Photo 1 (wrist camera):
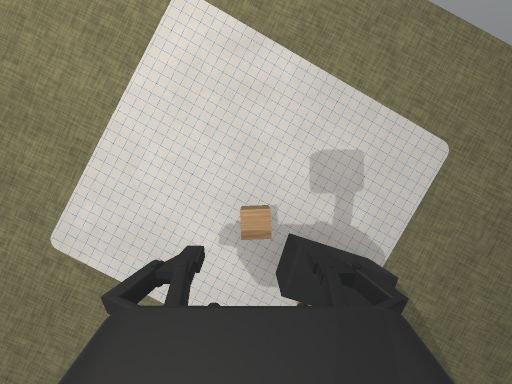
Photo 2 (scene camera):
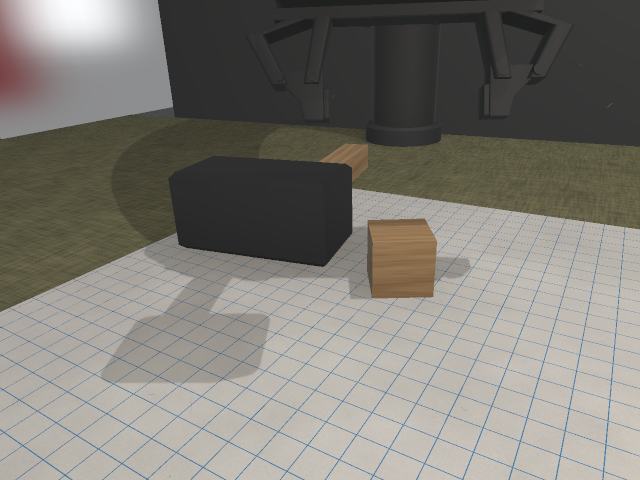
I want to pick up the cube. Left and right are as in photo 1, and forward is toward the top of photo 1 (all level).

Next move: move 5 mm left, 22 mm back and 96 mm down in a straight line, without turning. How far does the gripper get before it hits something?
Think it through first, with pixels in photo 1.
Path of the gripper's tip: (256, 251) to (250, 239)
Height above the table: 82 mm to -14 mm
After 34 mm, a finger hits the mallet at (300, 250).
Answer: About 34 mm
